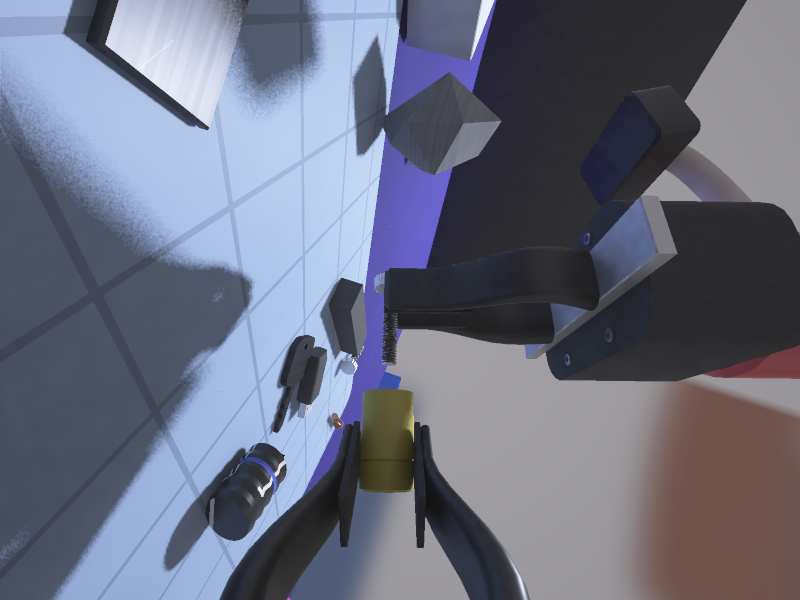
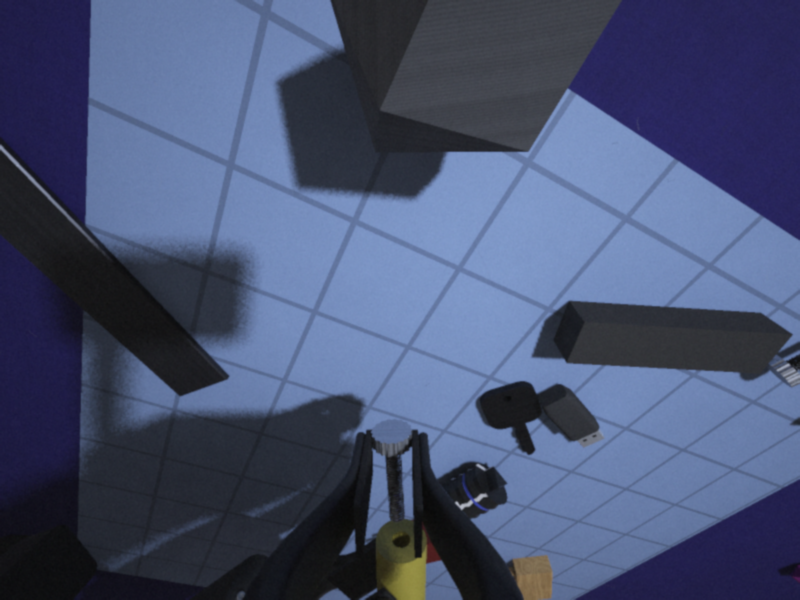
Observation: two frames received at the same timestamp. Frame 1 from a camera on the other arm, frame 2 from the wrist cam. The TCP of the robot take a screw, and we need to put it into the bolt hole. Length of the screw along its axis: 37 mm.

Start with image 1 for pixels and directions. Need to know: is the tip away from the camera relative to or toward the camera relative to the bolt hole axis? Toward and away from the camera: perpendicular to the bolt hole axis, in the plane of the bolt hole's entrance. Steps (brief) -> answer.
Image 1: tip at (389, 364), bolt hole at (388, 393)
Image 2: tip at (397, 516), bolt hole at (401, 539)
Let g be the gap along the axis, d the offset away from image 1's camera, and s the offset to the right in image 1
s ≈ 0.0 mm
In image 1 it looks 11.1 mm out along the axis: 0.99 g - 0.17 d = 11.1
In image 2 it looks -1.5 mm across the axis (right is positive): 1.0 d + 0.02 s = -1.5
Solving: g = 11.0 mm, d = -1.5 mm
So: Toward
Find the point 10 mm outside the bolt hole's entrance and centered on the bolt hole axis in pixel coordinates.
(389, 367)
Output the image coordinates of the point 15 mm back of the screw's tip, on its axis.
(390, 327)
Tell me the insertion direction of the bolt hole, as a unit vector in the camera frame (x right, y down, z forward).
[-0.01, 0.92, -0.40]
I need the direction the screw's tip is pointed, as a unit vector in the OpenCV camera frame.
[-0.02, 0.93, -0.35]
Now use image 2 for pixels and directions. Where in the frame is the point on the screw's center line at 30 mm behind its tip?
(392, 447)
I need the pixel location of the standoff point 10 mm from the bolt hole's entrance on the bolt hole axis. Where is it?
(401, 518)
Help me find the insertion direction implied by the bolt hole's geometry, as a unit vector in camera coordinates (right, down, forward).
[0.00, 0.97, 0.26]
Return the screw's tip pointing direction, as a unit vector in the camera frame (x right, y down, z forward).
[0.05, 0.96, 0.26]
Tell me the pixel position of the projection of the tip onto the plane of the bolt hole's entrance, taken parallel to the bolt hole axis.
(397, 539)
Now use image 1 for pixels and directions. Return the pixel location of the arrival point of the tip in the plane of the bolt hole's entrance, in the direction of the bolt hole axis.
(388, 392)
